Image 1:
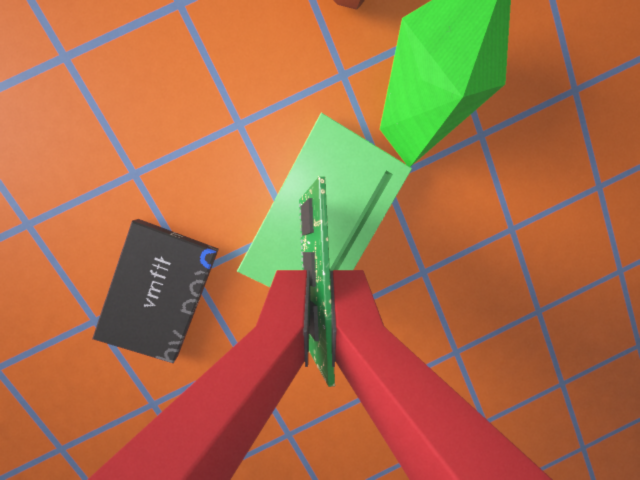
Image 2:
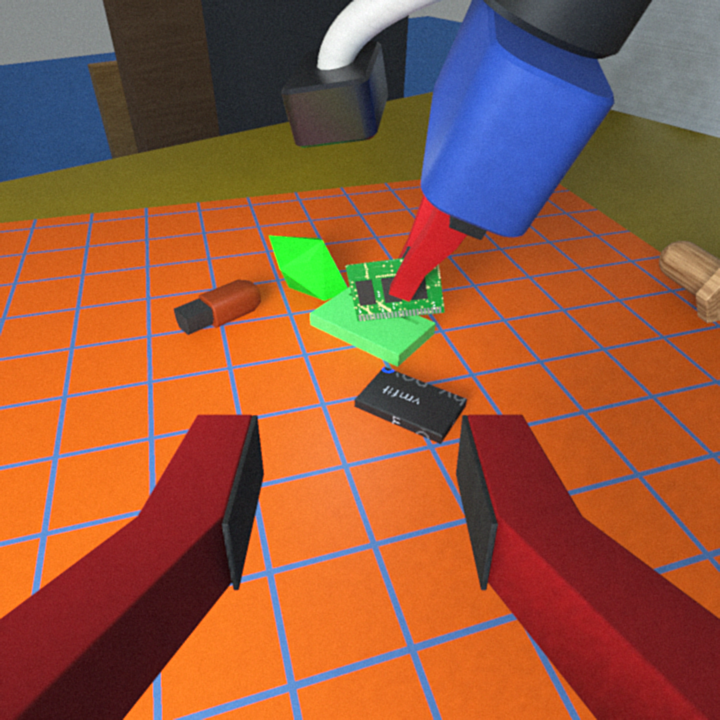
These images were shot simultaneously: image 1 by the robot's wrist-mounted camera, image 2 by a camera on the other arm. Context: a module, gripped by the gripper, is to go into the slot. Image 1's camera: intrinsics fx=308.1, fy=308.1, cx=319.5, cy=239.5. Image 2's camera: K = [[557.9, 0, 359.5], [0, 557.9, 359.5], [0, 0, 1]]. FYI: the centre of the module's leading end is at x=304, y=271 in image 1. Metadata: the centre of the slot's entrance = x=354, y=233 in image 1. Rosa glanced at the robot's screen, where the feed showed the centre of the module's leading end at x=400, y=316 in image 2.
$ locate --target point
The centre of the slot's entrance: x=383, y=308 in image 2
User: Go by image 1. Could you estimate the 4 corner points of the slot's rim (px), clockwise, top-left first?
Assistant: x=386, y=170, x=393, y=174, x=324, y=293, x=317, y=290
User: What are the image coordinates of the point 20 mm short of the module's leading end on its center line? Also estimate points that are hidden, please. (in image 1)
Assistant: x=315, y=276
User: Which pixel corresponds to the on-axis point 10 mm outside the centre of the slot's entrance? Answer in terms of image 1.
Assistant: x=361, y=238
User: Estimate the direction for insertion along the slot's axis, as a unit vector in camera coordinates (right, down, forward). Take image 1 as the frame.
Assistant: [-0.11, -0.18, 0.98]
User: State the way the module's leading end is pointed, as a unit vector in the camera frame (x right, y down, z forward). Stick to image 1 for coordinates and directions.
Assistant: [-0.21, 0.04, 0.98]
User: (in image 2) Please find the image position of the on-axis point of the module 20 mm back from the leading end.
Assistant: x=394, y=283
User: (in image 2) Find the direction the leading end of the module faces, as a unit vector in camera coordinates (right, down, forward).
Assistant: [0.19, 0.84, 0.51]
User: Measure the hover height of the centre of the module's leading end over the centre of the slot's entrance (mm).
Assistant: 8.0
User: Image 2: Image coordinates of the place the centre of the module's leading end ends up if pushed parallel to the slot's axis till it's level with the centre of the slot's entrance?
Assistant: x=399, y=328
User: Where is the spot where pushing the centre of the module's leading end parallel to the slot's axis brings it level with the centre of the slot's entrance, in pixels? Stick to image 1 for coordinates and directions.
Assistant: x=303, y=265
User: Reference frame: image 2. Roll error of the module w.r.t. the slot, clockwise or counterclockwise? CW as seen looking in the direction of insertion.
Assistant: counterclockwise
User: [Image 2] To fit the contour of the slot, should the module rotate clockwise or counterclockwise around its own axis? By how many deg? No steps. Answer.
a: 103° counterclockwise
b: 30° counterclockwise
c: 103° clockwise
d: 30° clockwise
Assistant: d
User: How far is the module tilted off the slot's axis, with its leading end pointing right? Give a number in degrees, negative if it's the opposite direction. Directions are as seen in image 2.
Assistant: 12
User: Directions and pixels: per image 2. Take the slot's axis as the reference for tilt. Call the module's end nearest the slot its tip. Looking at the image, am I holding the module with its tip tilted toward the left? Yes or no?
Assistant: No
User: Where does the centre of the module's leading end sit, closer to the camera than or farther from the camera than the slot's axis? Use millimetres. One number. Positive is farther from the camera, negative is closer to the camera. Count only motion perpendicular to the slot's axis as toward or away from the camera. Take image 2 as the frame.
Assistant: -19.4
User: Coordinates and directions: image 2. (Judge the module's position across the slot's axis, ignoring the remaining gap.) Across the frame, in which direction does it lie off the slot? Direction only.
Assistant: right
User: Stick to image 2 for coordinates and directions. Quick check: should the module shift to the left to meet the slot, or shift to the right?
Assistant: It should shift to the left.
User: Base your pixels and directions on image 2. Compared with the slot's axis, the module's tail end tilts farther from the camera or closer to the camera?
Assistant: farther
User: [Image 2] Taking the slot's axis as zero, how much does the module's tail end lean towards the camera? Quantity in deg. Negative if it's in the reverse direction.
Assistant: -7
